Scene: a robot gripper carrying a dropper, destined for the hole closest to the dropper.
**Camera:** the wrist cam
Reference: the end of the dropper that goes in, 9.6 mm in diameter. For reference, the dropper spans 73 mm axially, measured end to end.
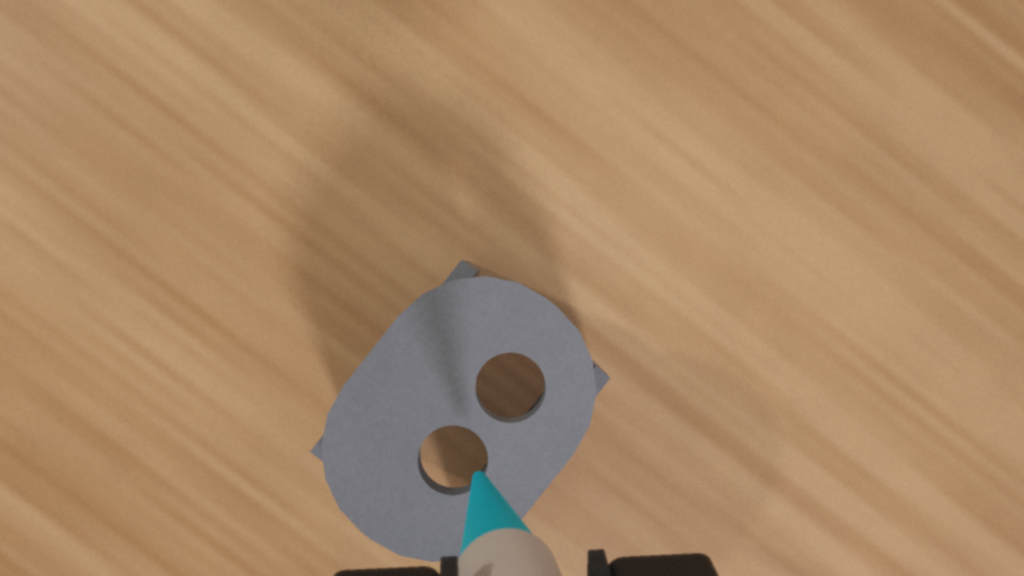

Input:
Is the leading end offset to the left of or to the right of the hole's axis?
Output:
Right
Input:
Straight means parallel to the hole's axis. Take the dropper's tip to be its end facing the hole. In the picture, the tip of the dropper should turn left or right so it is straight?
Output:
right
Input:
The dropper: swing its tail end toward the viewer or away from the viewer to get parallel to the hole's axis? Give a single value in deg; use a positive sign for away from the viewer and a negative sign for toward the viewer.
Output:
-1.4
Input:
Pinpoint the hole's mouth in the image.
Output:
(452, 460)
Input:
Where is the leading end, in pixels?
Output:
(479, 477)
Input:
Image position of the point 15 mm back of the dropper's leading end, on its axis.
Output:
(490, 520)
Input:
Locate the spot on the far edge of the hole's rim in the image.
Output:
(446, 494)
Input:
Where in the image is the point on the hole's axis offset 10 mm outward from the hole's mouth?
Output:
(447, 480)
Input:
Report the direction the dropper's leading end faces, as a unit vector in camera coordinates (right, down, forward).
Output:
[-0.14, -0.08, 0.99]
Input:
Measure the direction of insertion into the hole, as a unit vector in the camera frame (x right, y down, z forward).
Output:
[-0.02, -0.03, 1.00]
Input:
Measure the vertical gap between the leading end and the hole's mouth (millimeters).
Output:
7.1 mm
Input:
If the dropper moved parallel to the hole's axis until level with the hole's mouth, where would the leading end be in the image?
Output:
(480, 463)
